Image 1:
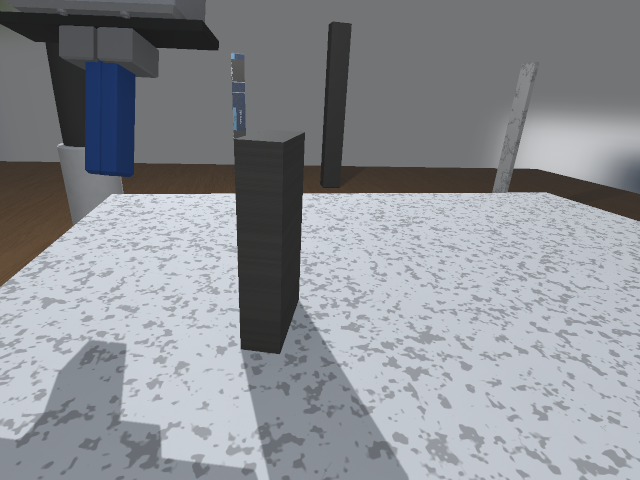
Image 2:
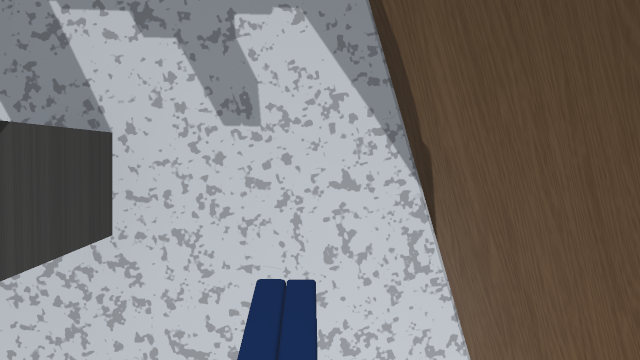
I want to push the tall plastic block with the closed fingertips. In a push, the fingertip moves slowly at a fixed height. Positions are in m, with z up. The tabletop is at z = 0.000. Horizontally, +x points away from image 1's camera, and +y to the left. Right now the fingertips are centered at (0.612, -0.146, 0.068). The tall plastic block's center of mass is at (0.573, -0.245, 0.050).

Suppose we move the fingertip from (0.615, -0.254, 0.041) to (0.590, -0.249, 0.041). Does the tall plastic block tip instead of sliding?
No
